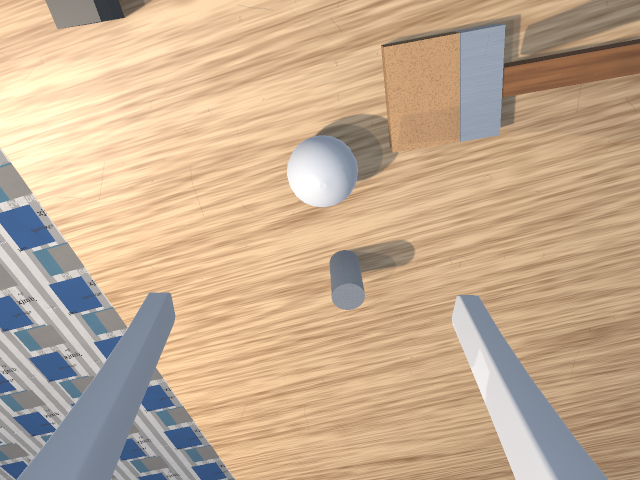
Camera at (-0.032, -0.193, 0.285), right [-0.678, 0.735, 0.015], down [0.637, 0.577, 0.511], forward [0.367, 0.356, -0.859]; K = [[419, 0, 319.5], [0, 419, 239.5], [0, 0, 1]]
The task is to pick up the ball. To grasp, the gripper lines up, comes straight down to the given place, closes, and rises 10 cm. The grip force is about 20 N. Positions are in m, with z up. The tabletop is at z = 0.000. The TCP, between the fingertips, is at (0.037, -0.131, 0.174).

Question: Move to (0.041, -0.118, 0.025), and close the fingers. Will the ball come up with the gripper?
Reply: Yes.

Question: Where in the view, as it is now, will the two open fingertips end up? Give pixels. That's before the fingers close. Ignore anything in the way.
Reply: (250, 173) and (394, 175)

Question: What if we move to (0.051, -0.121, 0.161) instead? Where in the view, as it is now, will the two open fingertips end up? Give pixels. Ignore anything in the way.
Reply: (184, 318) and (430, 319)

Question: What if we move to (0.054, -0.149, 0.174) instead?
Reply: (98, 306) and (381, 308)
